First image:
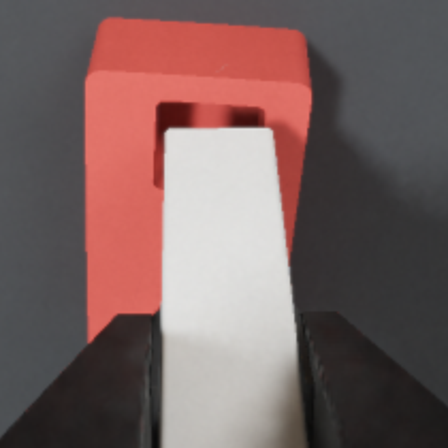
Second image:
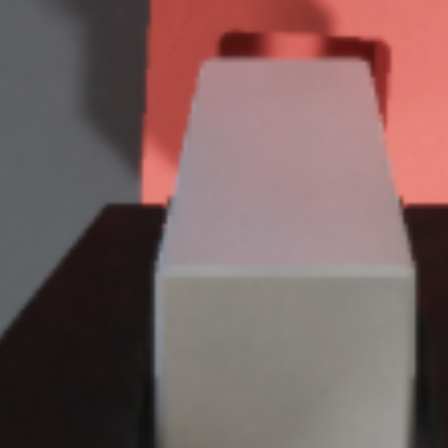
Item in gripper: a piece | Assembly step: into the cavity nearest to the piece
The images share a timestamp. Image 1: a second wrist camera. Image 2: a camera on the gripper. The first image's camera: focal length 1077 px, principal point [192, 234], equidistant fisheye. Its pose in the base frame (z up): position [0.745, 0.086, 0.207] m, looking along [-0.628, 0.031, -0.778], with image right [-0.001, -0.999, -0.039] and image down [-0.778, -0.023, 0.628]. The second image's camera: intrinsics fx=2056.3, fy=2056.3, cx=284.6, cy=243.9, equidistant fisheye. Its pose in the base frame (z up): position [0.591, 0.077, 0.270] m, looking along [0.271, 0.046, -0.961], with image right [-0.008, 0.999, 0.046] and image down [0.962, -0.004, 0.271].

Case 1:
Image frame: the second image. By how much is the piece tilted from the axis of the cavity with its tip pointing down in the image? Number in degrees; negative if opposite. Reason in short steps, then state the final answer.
Tip at [285, 141]
50 mm back along its center line: [285, 271]
If it were straight, that would be at [312, 276]
The difference has a component of 5.3 px up in the image
At about 11.65 px/mm, that's 5.3 / 11.65 = 0.5 mm
Its back end leans asin(0.5 / 50) = 1° that way, so its tip points down in the image
=> 1
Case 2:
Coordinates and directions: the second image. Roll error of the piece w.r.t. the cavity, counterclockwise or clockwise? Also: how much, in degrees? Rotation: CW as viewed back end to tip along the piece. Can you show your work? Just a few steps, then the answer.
Across its tip, its midline runs from [207, 141] to [362, 141]
Matched to the cavity, that would run from [207, 136] to [362, 145]
So it's rolled about 3° counterclockwise
=> Counterclockwise, 3 deg
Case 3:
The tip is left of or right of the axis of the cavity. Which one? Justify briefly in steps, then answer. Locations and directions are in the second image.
Tip at [285, 141], cavity at [300, 119]
Gap along the axis ≈ 7.2 mm
Pushed straight in, it lands at [282, 126]
Its miss has a component of 18.4 px left
Scale that way ≈ 9.15 px/mm
Offset = 18.4 / 9.15 = 2.0 mm
=> Left
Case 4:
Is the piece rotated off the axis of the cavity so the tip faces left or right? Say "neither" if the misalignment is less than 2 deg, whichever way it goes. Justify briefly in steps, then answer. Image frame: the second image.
Tip at [285, 141]
50 mm back along its center line: [285, 271]
If it were straight, that would be at [312, 276]
The difference has a component of 27.7 px left
At about 12.14 px/mm, that's 27.7 / 12.14 = 2.3 mm
Its back end leans asin(2.3 / 50) = 3° that way, so its tip points right
=> Right
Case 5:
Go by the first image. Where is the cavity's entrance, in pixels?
[208, 149]
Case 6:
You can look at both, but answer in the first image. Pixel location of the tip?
[218, 170]
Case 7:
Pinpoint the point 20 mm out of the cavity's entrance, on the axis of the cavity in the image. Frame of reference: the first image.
[204, 219]
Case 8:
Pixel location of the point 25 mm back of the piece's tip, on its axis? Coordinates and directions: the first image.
[223, 267]
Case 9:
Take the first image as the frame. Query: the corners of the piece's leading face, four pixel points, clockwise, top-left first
[168, 130], [268, 129], [265, 207], [171, 208]
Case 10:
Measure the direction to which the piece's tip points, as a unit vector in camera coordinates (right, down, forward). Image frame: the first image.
[-0.01, -0.63, 0.77]
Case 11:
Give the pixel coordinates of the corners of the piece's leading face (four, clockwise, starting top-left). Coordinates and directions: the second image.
[206, 64], [363, 64], [362, 216], [207, 216]
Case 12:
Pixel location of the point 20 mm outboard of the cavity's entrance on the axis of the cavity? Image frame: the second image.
[311, 162]
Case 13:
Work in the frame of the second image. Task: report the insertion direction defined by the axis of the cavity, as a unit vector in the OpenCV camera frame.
[-0.05, -0.27, 0.96]
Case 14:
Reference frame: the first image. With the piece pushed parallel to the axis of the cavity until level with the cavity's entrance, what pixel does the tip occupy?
[219, 145]
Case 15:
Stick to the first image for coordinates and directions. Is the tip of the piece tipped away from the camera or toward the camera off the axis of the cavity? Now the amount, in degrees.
0 deg
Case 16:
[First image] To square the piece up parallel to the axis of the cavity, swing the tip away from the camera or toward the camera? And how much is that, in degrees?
0 deg
